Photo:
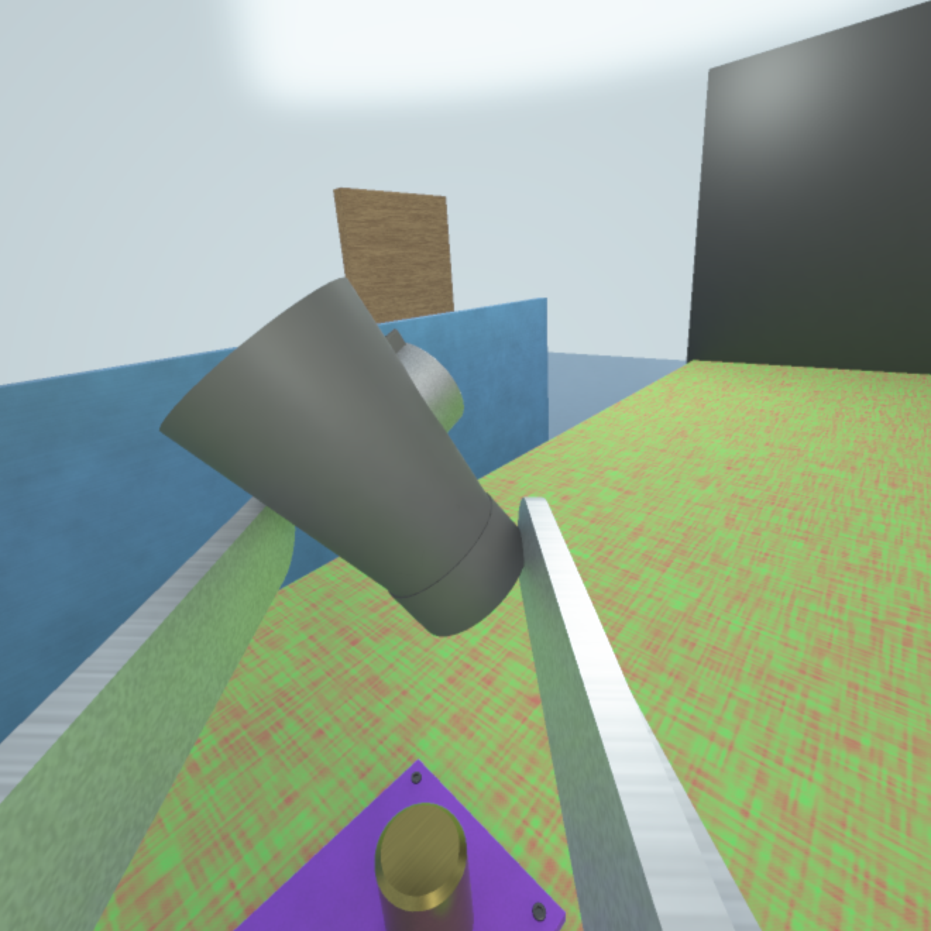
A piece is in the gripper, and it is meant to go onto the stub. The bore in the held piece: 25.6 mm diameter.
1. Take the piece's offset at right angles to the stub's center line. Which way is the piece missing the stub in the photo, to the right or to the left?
It's missing it to the right.
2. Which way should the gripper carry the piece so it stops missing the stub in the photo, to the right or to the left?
It should carry it to the left.
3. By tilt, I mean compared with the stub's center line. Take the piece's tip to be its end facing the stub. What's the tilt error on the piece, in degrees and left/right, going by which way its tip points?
35° right
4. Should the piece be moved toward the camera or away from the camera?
toward the camera
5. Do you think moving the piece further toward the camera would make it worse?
No
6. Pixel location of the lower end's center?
(474,577)
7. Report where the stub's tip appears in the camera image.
(420,847)
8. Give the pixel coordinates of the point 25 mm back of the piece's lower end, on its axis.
(410,511)
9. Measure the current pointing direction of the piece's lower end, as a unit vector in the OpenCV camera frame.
[0.64, 0.73, 0.24]
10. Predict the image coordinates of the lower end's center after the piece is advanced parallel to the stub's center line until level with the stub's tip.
(488,775)
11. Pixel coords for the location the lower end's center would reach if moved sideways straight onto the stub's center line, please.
(389,632)
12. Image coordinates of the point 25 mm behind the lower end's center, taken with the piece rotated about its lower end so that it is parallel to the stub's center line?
(467,490)
